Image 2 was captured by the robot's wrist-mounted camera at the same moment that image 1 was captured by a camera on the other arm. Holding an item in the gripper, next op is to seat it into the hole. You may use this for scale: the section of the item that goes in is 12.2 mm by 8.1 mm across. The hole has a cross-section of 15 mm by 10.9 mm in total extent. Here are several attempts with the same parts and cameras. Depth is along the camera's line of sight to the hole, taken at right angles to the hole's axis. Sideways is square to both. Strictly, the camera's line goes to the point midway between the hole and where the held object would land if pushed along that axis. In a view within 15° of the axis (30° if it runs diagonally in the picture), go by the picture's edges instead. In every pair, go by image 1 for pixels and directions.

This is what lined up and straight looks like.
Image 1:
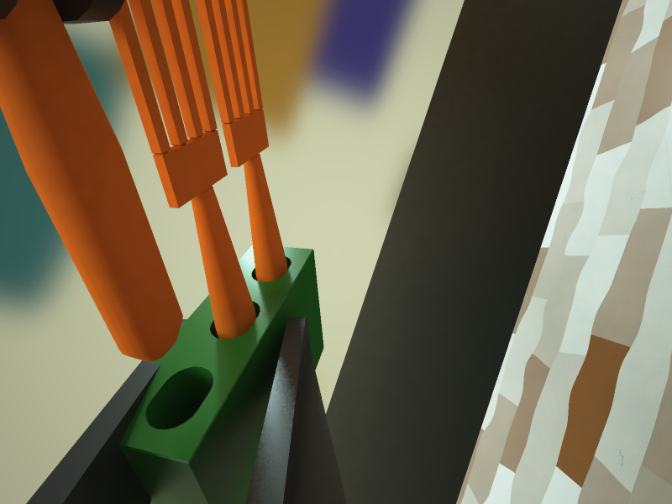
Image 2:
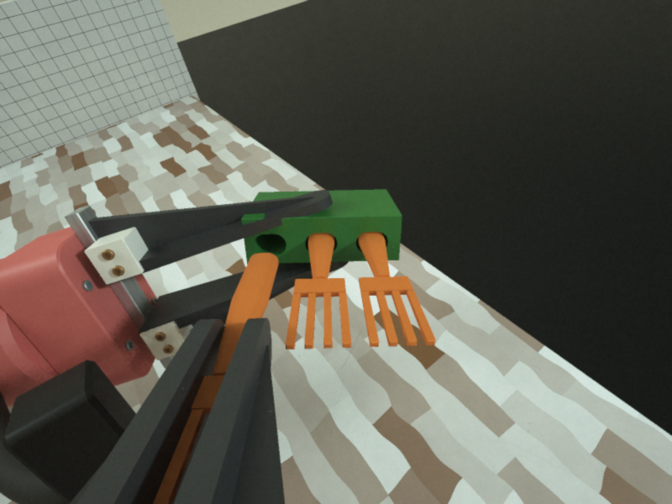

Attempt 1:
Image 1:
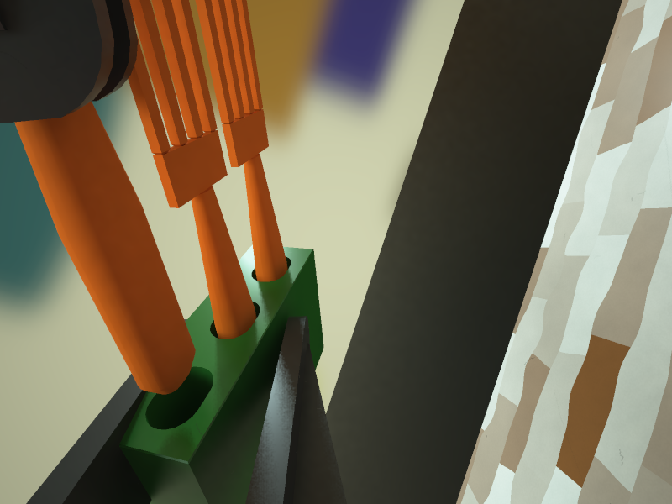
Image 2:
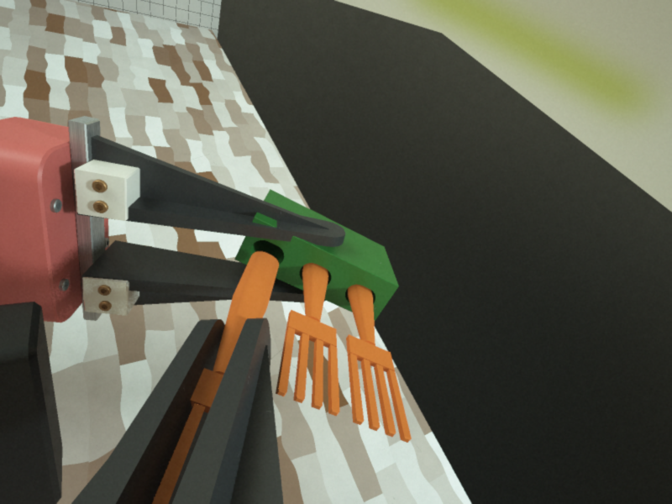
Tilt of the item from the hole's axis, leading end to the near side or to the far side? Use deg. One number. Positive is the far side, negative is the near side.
0
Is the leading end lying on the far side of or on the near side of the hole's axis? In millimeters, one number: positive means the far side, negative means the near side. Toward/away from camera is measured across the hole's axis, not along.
0.1
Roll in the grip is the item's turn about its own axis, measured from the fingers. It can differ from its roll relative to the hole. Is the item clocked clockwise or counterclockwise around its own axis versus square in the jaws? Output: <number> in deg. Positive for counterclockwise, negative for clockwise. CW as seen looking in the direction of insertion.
-29
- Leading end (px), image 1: (173, 378)
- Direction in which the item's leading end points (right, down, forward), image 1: [0.06, 0.85, 0.52]
